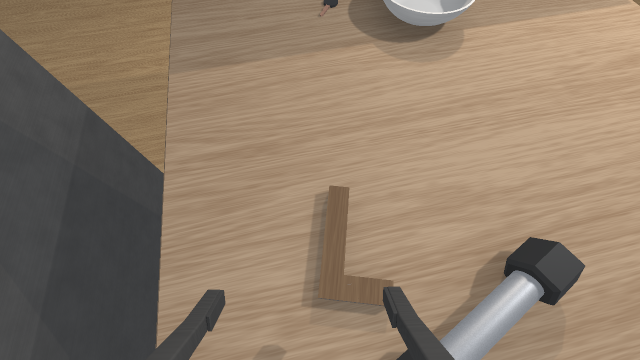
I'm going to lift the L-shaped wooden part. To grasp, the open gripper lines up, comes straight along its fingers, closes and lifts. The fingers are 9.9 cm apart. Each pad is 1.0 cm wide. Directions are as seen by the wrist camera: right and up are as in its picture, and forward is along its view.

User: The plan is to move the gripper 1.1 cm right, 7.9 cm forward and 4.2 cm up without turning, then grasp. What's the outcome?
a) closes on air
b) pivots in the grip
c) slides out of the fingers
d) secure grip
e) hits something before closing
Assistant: a

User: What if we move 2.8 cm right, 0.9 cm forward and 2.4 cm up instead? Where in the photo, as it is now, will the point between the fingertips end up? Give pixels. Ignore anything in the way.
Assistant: (347, 253)

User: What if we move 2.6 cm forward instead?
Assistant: (306, 279)
